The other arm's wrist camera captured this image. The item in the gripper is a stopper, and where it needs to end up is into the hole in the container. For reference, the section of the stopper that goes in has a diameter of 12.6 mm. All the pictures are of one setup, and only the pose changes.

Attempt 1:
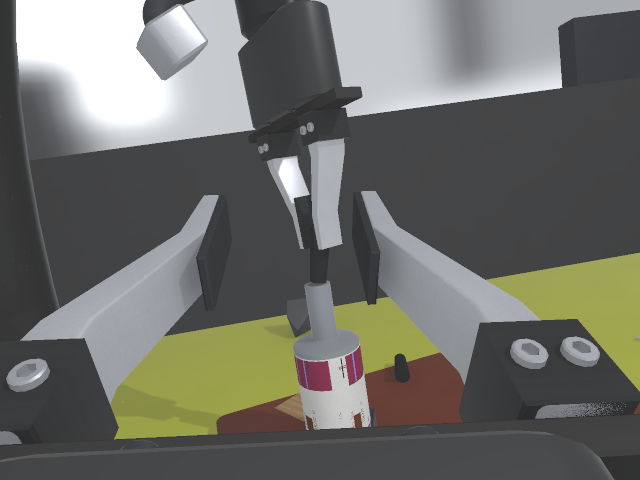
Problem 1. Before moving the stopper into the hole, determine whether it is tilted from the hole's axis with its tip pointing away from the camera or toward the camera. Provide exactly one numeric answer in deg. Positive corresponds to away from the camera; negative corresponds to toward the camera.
5

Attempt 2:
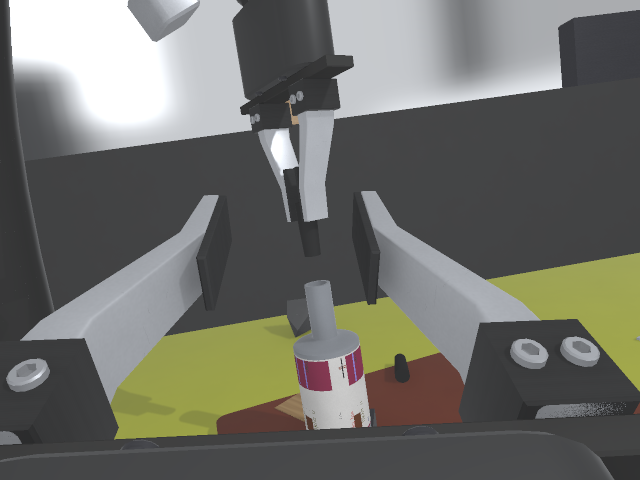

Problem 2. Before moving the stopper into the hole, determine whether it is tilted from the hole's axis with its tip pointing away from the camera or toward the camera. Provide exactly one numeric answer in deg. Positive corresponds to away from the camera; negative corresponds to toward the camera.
0

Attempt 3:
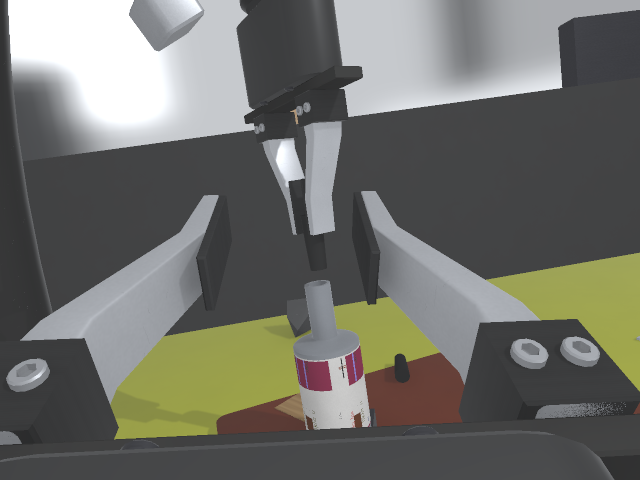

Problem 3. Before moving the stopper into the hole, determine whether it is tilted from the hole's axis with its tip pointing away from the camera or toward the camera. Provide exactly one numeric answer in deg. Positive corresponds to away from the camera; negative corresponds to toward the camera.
0
